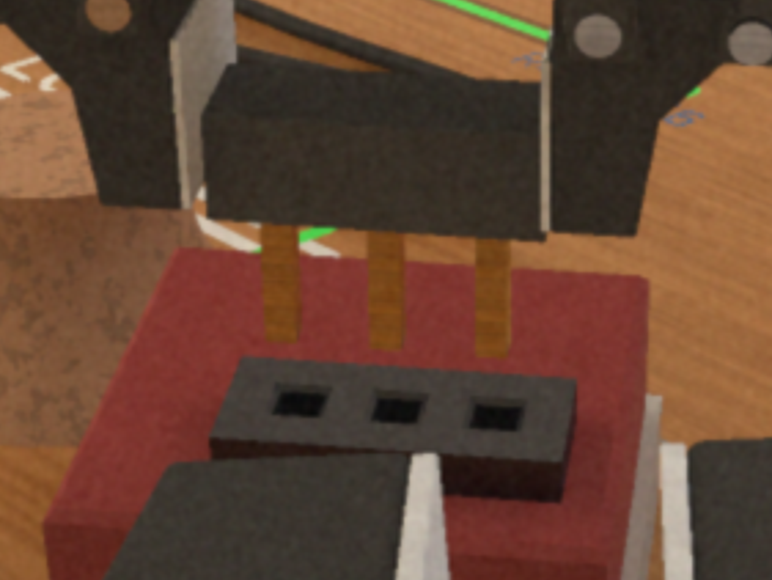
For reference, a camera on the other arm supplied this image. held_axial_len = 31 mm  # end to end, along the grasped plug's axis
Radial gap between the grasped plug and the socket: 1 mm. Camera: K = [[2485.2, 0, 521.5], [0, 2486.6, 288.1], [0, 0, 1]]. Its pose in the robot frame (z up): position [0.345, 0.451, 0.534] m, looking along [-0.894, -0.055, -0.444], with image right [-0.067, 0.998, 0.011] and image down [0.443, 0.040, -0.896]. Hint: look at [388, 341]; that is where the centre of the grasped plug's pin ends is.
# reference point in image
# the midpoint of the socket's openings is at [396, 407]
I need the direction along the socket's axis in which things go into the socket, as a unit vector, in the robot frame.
[-0.08, 0.00, -1.00]
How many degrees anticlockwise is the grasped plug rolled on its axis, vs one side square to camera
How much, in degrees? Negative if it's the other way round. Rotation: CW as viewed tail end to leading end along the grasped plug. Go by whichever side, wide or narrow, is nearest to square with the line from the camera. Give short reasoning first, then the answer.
Across its leading end, its midline runs from [268, 333] to [508, 350]
Square to the camera, that would run from [265, 344] to [509, 338]
So it's rolled about 10° clockwise
Final answer: -10
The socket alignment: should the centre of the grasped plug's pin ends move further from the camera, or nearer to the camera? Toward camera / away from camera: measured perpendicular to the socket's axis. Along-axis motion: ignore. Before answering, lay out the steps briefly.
Leading end at [388, 341], socket at [396, 407]
Gap along the axis ≈ 16.3 mm
Pushed straight in, it lands at [391, 459]
Its miss has a component of 52.7 px nearer to the camera
Scale that way ≈ 4.74 px/mm
Offset = 52.7 / 4.74 = 11.1 mm
Final answer: further
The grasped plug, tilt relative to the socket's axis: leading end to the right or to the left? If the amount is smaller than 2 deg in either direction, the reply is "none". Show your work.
Leading end at [388, 341]
30 mm back along its center line: [382, 103]
If it were straight, that would be at [380, 104]
The difference has a component of 2.2 px to the right
At about 9.33 px/mm, that's 2.2 / 9.33 = 0.2 mm
Its tail end leans asin(0.2 / 30) = 0° that way
Final answer: none
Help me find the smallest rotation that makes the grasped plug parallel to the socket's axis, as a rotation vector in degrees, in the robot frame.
[0, 0, 0]
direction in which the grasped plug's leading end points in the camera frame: [-0.01, 0.86, 0.51]
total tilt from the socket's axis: 1 deg
